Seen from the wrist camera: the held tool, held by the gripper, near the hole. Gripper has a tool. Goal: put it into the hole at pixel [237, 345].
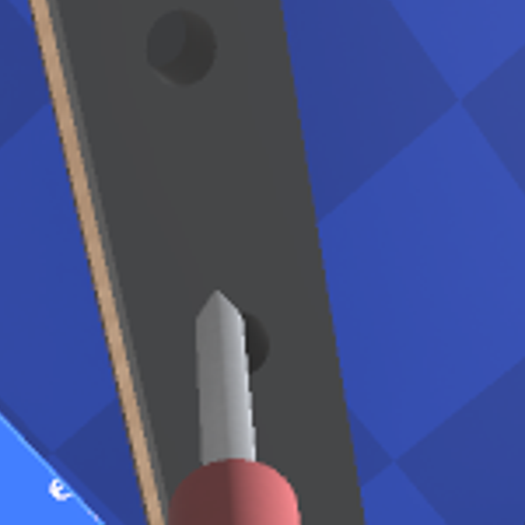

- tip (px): x=217, y=294
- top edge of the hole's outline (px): x=238, y=312
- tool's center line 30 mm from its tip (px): x=229, y=467
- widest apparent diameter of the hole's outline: 66 px
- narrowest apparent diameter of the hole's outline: 63 px
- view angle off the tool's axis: 25 deg
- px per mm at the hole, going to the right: 9.3
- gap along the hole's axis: 24.4 mm
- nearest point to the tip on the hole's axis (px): x=277, y=406
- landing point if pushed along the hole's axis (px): x=184, y=245

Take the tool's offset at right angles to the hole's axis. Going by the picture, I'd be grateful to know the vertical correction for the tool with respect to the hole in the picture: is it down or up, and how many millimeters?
Down, 10.4 mm

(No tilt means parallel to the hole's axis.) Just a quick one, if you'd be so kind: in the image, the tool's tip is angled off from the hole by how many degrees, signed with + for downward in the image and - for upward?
-14°

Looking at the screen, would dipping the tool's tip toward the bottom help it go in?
Yes

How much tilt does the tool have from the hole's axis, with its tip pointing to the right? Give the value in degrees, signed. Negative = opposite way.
+6

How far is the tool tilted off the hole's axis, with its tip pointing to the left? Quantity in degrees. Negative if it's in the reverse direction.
-6
